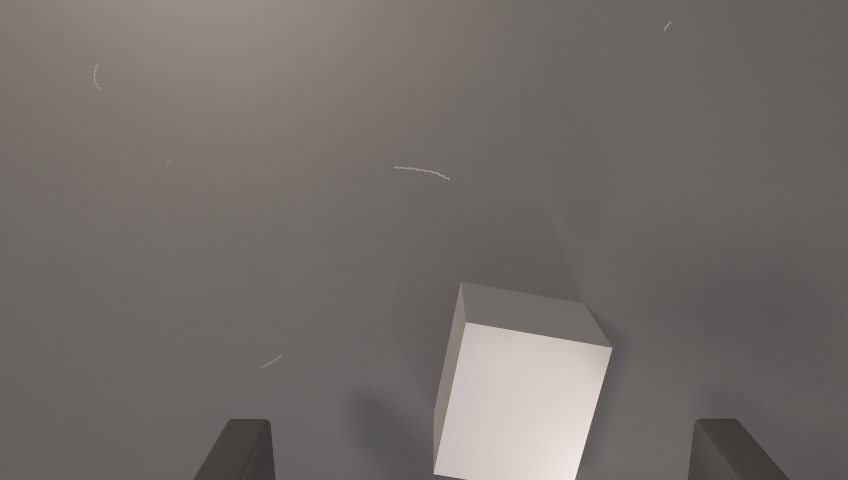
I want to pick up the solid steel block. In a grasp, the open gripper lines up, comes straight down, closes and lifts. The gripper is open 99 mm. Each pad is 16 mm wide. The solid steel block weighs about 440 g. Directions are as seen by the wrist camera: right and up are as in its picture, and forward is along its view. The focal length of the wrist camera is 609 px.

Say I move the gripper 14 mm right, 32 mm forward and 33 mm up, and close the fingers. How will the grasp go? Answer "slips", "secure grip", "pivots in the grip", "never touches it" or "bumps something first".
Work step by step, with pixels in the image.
Open fingertips: (350, 303) and (690, 301)
Their height above the table: 11 mm
Way in: clear.
The fingers overlap it by 21 mm from their tips.
Width at the pads: 39 mm
Once gripped, the pads press on it about 5° from head-on.
Weight: about 440 g
Center of mass: (512, 384), 21 mm horizontally from the middle of where it's gripped
The pads can hold that.
Answer: secure grip

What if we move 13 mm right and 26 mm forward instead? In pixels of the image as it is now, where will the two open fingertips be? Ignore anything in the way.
(342, 421) and (696, 421)

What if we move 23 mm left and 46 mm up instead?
(177, 261) and (591, 258)

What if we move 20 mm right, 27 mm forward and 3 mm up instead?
(368, 409) and (719, 409)

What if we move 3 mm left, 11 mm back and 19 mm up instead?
(246, 385) and (695, 384)
